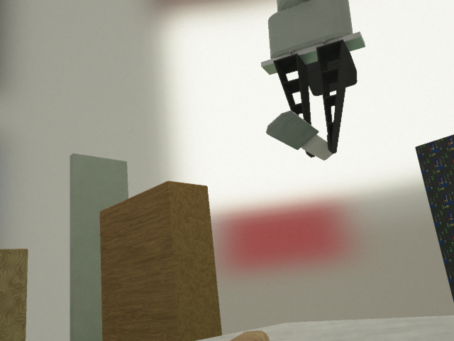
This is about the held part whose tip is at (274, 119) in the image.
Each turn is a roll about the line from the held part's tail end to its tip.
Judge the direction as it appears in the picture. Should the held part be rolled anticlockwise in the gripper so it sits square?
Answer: No
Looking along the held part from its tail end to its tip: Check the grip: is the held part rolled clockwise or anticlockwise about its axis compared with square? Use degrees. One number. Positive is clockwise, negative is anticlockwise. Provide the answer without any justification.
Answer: 30
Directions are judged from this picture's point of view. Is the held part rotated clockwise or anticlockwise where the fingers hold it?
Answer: Anticlockwise
